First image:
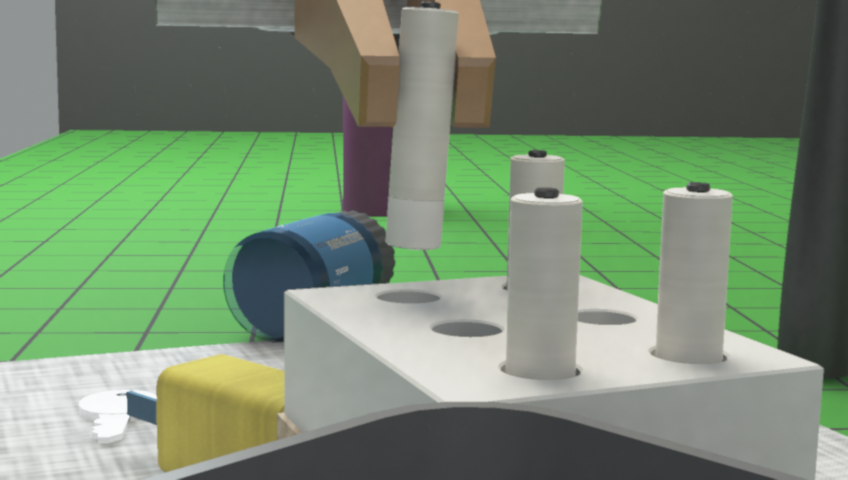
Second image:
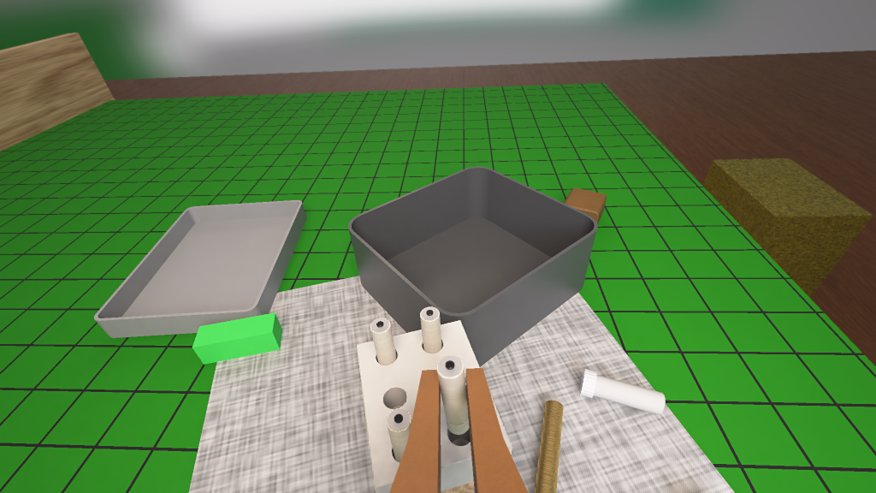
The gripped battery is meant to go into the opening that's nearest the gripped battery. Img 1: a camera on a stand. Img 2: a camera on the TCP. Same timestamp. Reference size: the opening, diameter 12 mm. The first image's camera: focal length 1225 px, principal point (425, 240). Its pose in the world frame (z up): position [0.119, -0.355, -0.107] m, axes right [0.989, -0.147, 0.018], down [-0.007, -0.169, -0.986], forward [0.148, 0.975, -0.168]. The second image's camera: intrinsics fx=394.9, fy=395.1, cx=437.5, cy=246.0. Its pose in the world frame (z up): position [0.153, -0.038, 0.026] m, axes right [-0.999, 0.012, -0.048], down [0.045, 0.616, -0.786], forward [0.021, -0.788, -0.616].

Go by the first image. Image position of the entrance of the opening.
(408, 296)
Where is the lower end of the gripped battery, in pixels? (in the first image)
(413, 245)
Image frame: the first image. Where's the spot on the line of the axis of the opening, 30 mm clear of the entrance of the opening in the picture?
(411, 137)
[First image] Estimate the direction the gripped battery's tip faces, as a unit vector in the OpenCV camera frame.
[-0.07, 0.99, 0.15]
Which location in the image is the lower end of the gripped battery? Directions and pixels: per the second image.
(458, 423)
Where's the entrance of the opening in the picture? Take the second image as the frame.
(460, 432)
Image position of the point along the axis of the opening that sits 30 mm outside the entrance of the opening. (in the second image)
(459, 397)
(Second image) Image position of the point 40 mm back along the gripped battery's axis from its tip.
(451, 372)
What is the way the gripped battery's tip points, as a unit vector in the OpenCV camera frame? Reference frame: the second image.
[0.11, 0.78, 0.62]
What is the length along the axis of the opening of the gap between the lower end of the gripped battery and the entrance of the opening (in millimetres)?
9.6 mm
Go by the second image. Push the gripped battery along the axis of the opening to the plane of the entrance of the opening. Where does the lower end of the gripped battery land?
(458, 434)
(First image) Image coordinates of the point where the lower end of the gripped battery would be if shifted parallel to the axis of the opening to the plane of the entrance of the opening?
(412, 295)
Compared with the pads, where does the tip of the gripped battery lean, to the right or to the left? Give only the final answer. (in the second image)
Right
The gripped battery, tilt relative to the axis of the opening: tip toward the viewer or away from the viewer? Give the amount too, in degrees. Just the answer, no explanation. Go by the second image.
Away, 1 degree
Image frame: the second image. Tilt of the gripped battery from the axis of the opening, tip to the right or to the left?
Right
